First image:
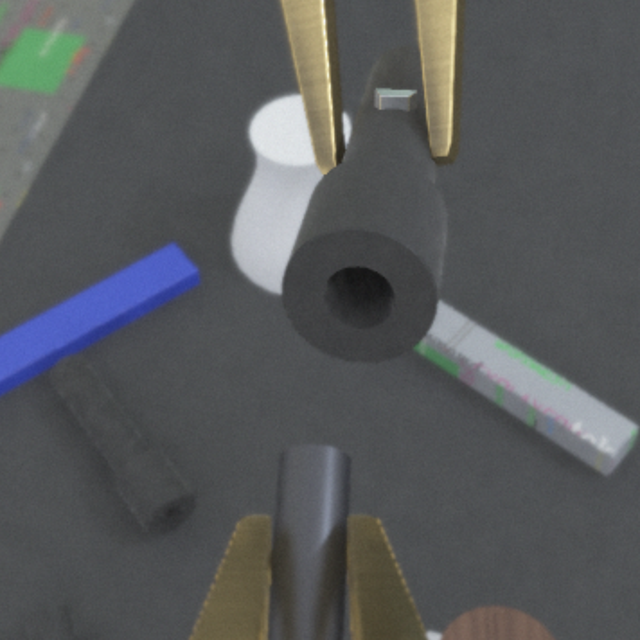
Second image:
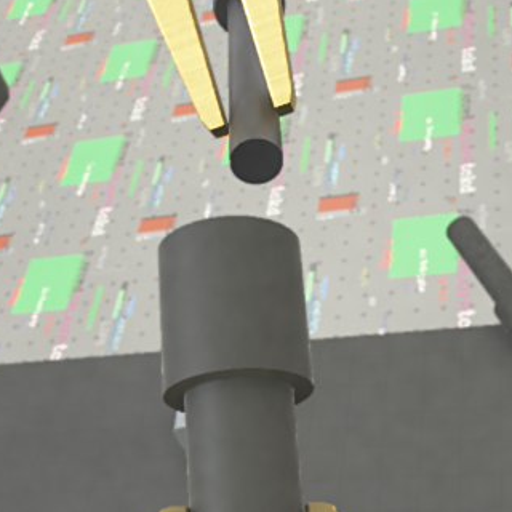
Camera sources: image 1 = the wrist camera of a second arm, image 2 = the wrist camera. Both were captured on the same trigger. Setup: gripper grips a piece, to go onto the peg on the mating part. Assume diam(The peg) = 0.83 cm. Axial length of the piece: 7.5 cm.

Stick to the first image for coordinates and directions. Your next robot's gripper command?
Tilt the piece's tail end 6° left and 27° towards the camera, pivoting on its leading end. Move the piece 4.2 mm left and 1.2 mm away from the camera. Then slide it straight on.
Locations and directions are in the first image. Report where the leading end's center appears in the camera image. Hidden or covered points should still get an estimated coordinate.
[358, 298]
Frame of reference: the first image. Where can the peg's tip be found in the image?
[315, 460]
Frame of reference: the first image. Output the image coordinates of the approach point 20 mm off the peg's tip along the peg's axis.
[324, 311]
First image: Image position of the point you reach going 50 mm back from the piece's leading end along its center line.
[396, 138]
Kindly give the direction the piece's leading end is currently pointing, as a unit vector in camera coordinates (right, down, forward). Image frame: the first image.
[-0.15, 0.48, -0.87]
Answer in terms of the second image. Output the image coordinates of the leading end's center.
[228, 247]
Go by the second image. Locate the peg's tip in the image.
[256, 161]
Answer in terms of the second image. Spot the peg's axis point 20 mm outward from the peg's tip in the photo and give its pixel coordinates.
[260, 239]
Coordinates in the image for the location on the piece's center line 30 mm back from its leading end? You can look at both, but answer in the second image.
[243, 460]
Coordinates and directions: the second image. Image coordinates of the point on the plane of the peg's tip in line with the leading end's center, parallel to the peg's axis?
[228, 163]
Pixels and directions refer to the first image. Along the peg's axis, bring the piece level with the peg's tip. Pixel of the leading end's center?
[351, 457]
